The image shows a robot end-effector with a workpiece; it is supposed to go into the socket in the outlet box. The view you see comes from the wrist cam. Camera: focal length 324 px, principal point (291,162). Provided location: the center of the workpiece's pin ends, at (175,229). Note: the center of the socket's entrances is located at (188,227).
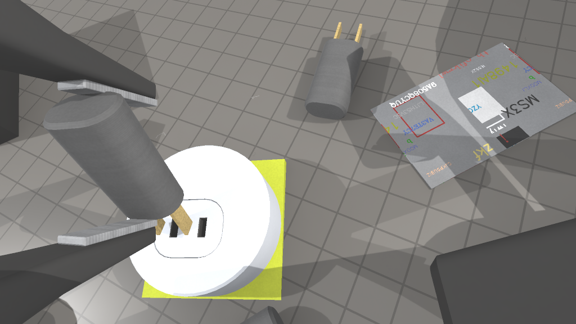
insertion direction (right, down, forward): [0.17, 0.38, 0.91]
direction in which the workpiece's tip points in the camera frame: [0.17, 0.69, 0.70]
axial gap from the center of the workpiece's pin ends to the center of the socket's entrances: 2.6 mm
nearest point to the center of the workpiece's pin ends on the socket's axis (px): (185,226)
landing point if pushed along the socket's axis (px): (178,230)

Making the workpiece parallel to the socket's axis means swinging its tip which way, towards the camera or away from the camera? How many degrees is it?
away, 9°

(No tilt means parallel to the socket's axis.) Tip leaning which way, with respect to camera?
Toward the camera.

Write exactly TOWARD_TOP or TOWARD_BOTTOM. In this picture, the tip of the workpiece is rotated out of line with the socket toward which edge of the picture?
TOWARD_BOTTOM

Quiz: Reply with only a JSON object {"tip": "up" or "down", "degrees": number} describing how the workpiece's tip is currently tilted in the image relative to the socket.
{"tip": "down", "degrees": 20}

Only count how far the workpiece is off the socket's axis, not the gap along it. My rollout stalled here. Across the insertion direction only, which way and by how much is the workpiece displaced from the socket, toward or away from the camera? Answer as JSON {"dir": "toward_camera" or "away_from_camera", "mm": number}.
{"dir": "away_from_camera", "mm": 3.8}

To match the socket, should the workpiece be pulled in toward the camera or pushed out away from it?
Pulled in
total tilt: 22°
